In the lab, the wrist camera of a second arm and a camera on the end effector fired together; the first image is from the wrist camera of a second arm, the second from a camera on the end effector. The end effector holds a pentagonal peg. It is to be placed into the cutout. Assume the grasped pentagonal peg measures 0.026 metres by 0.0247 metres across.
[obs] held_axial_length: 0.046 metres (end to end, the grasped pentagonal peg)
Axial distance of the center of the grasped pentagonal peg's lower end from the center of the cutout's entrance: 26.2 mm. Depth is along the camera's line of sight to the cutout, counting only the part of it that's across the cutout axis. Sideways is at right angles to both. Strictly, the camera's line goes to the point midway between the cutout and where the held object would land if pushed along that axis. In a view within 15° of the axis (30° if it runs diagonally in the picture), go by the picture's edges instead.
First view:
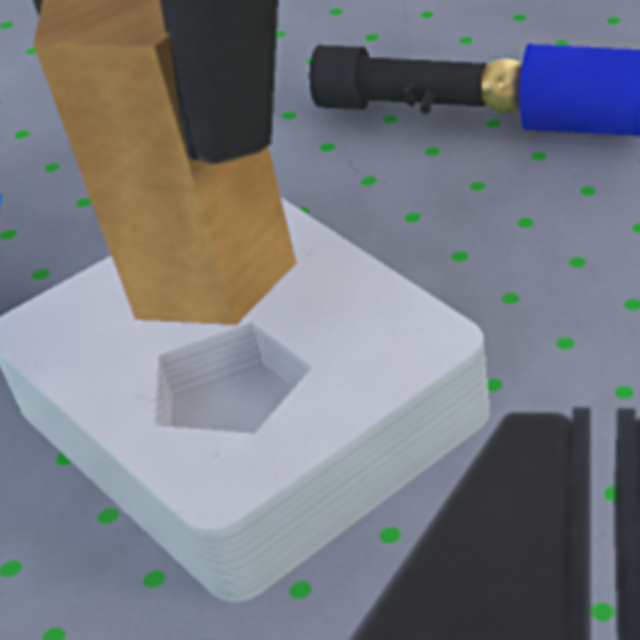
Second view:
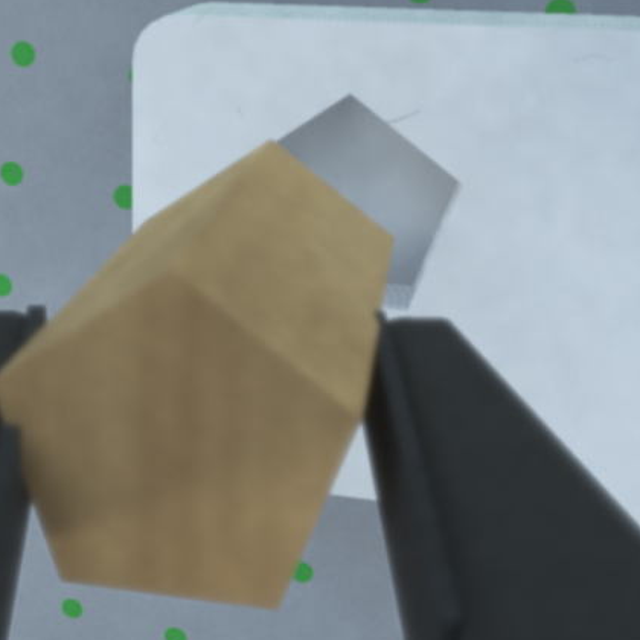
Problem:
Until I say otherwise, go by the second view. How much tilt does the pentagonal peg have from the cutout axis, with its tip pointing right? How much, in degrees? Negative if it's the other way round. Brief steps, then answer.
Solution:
Tip at (266, 267)
30 mm back along its center line: (212, 371)
If it were straight, that would be at (201, 371)
The difference has a component of 10.3 px right
At about 12.22 px/mm, that's 10.3 / 12.22 = 0.8 mm
Its rear end leans asin(0.8 / 30) = 2° that way, so its tip points left
Final answer: -2
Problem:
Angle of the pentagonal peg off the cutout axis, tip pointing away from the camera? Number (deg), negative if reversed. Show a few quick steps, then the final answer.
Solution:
If it were straight, the pentagonal peg would be seen about 20° from end-on
It's seen about 19° from end-on
Its rear end leans 20 - 19 = 1° closer to the camera, so its tip points farther from the camera
Final answer: +1
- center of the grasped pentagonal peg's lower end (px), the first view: (209, 276)
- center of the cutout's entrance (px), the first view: (226, 379)
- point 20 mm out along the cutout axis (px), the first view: (201, 291)
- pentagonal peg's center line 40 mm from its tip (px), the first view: (138, 45)
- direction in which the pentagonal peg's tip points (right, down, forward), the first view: [0.05, 0.72, 0.69]
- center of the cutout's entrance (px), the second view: (343, 212)
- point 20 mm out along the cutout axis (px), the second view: (321, 257)
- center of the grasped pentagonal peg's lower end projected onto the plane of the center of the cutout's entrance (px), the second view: (303, 208)
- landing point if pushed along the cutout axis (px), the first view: (242, 393)
